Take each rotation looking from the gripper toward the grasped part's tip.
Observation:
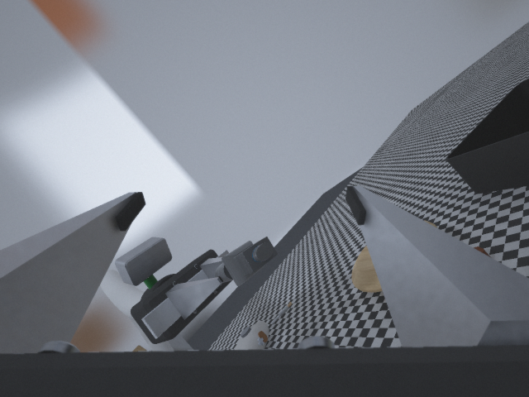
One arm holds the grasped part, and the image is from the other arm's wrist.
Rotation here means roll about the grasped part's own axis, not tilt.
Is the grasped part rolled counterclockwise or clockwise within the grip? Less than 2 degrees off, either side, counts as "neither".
counterclockwise
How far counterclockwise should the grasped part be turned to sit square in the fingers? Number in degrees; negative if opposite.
-7
